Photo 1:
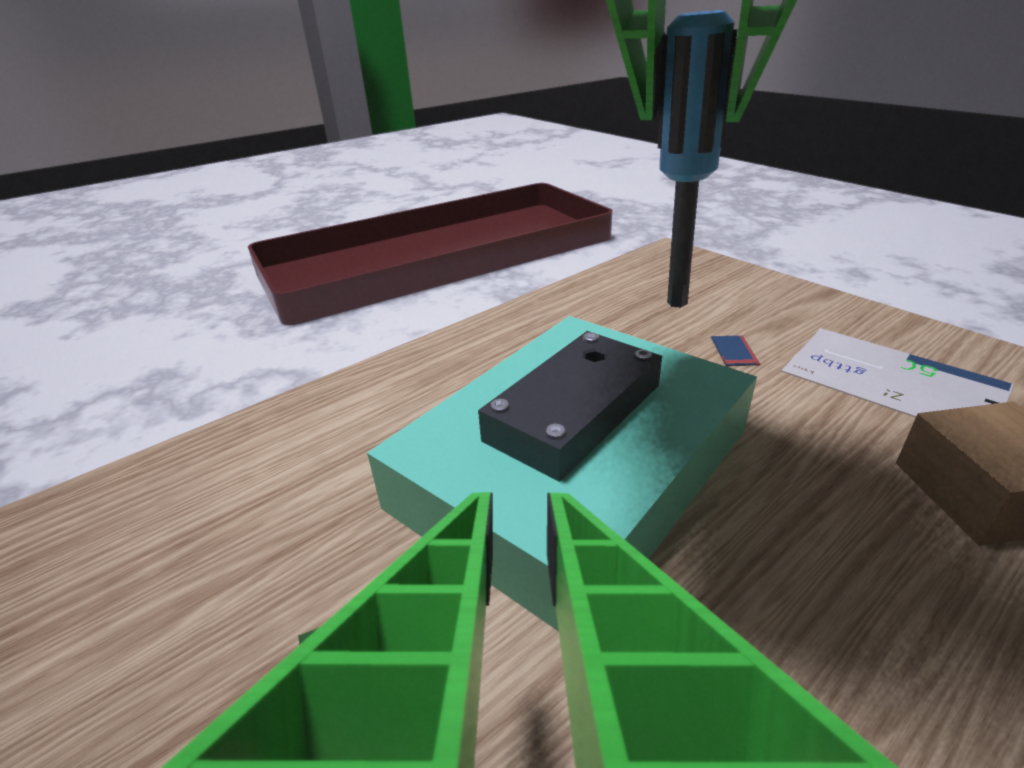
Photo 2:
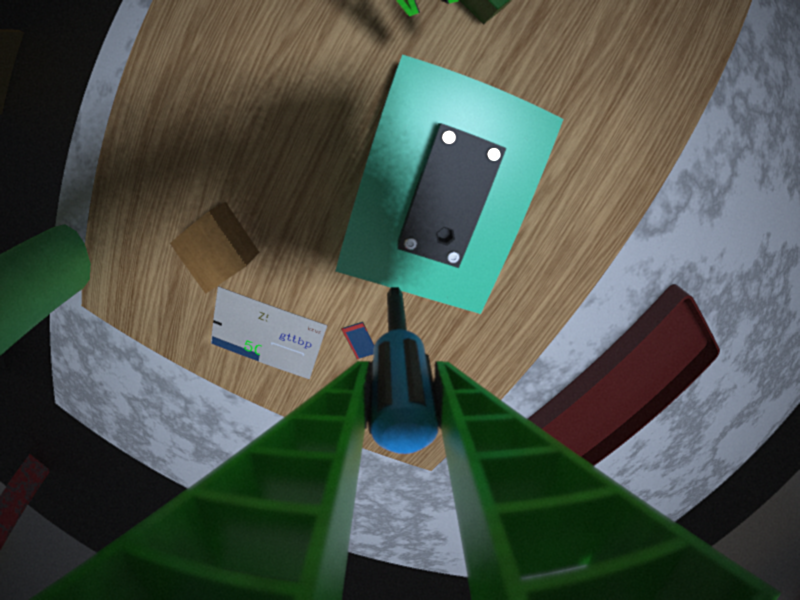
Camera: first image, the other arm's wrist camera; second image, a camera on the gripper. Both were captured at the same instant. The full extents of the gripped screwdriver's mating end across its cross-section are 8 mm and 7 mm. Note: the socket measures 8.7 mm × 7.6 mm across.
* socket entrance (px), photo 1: (594, 354)
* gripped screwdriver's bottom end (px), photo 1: (677, 304)
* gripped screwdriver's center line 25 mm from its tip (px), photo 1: (682, 244)
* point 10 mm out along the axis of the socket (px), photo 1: (595, 332)
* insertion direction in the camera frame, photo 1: [0.05, 0.82, 0.57]
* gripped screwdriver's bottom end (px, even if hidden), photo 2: (394, 292)
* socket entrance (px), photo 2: (445, 236)
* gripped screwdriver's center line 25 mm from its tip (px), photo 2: (396, 316)
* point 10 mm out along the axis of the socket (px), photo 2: (447, 242)
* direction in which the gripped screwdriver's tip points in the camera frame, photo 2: [-0.04, -0.42, 0.90]
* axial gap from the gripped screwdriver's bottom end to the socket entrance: 13.2 mm
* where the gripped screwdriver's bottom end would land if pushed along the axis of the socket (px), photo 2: (394, 282)
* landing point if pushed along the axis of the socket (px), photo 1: (673, 333)
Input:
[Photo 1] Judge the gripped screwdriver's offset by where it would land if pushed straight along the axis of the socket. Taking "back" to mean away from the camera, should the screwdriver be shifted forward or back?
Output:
forward
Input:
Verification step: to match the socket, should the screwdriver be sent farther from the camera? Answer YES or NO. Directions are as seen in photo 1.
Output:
NO
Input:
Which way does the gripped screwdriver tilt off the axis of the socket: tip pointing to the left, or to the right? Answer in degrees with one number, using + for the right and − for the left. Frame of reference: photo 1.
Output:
2
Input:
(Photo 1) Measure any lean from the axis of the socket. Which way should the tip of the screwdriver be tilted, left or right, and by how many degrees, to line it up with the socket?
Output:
Left, 2 degrees
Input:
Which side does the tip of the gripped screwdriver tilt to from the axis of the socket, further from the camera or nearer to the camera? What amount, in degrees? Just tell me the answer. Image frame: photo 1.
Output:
1 deg further
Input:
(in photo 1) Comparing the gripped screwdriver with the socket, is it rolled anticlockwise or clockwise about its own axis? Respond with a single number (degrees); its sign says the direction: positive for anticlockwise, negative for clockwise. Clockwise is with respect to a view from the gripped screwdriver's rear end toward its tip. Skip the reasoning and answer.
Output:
18
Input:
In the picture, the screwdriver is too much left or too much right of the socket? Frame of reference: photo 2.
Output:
Too much left
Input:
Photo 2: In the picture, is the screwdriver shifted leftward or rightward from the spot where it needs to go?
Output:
It's shifted leftward.
